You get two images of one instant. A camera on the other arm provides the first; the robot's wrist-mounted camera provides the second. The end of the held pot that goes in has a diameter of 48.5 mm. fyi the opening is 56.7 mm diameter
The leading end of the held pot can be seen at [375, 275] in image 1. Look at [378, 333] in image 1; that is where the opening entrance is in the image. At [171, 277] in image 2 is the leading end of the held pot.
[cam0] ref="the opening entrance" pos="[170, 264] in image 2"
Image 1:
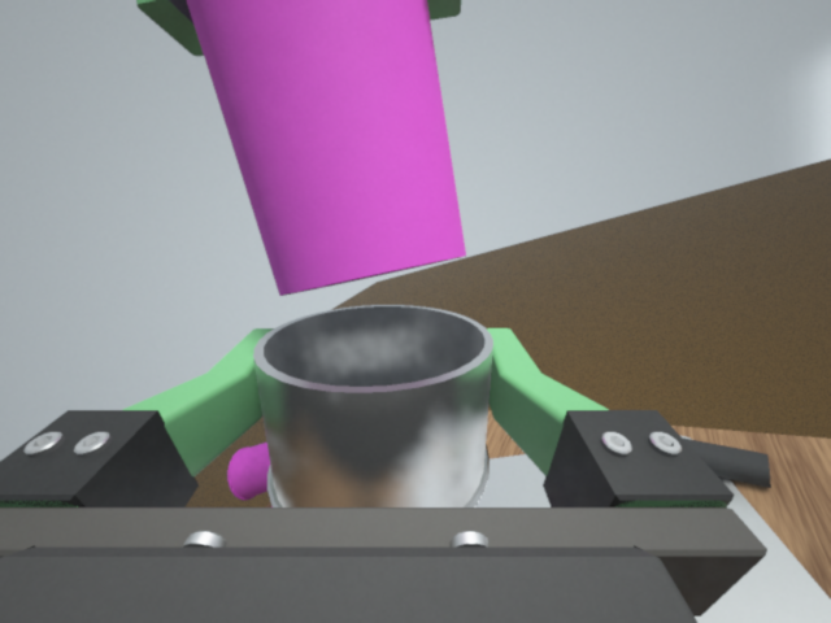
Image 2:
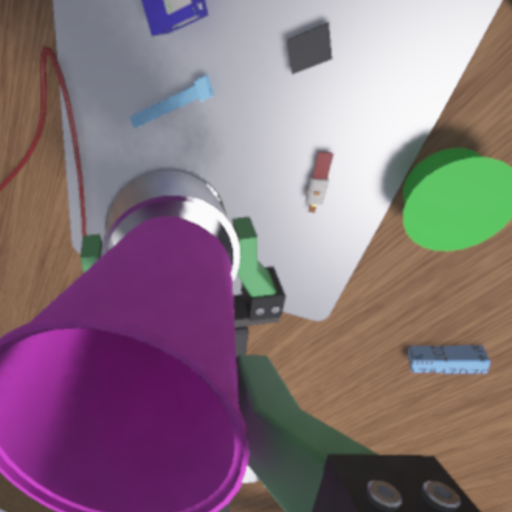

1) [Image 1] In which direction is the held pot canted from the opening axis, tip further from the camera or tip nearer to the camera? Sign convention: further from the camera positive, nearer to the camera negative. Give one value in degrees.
-10
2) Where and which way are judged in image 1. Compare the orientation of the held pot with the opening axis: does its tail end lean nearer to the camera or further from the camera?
further
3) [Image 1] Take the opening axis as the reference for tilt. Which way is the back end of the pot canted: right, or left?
It's canted left.
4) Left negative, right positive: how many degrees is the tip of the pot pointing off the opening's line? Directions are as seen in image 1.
11°
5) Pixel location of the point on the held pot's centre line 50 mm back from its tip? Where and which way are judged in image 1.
[329, 75]
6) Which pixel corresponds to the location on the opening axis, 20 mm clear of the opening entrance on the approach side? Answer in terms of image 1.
[375, 259]
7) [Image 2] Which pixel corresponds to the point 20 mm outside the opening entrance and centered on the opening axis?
[173, 288]
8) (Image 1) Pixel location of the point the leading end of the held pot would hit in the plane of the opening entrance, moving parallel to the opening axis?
[377, 330]
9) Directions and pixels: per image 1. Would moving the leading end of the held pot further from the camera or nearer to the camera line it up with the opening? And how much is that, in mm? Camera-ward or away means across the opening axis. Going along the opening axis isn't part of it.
nearer, 2.7 mm
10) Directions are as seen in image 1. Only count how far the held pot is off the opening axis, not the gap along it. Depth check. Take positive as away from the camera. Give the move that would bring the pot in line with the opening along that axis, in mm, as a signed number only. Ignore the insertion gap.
-2.7
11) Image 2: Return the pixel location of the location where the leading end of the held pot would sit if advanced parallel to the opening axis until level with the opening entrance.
[168, 259]
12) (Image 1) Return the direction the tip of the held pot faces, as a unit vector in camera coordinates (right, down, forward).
[0.21, 0.97, 0.13]
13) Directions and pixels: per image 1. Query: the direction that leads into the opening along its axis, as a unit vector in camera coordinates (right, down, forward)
[0.00, 0.96, 0.28]
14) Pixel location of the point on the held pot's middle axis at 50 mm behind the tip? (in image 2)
[143, 345]
